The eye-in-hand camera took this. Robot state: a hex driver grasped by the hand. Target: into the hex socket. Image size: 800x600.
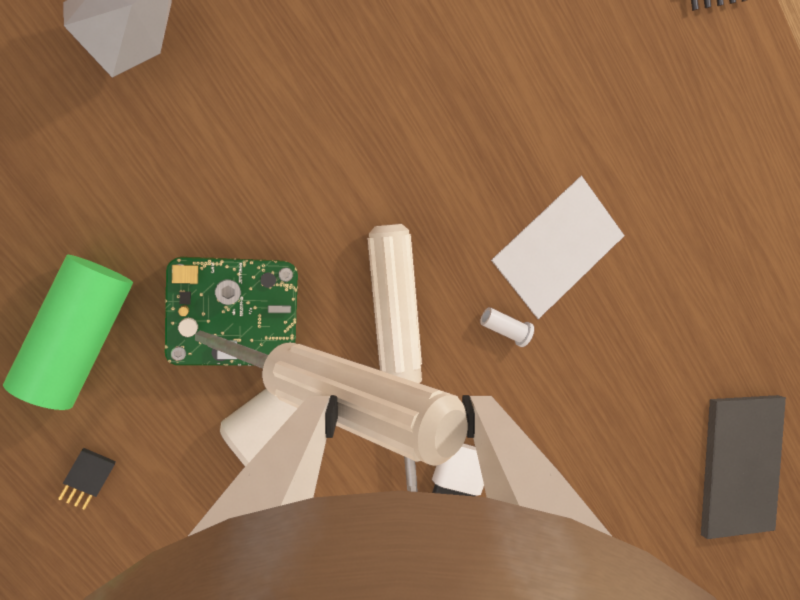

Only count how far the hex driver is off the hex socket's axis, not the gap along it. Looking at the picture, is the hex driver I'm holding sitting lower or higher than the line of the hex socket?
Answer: lower

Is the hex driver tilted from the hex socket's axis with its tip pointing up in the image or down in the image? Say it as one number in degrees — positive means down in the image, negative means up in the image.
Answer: -4.1

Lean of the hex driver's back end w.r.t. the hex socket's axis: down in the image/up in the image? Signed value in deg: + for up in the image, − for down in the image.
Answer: -4.1

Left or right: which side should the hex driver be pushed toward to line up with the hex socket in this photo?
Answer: right

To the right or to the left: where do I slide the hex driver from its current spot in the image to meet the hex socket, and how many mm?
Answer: To the right, 11.6 mm

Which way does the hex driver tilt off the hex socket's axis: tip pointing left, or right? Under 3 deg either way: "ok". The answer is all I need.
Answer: left

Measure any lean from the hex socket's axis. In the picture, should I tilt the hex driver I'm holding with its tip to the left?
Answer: No

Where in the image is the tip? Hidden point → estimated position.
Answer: [199, 336]

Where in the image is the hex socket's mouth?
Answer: [228, 292]

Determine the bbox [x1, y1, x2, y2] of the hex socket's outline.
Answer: [221, 285, 234, 299]

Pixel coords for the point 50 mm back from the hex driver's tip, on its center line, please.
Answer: [268, 362]

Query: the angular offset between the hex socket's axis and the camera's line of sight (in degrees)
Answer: 5.1 deg

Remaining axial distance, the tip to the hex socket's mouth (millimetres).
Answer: Hard to tell when looking along the axis: about 0 to 19 mm. A side view would settle it.

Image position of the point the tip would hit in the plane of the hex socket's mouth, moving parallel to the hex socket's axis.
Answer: [200, 333]
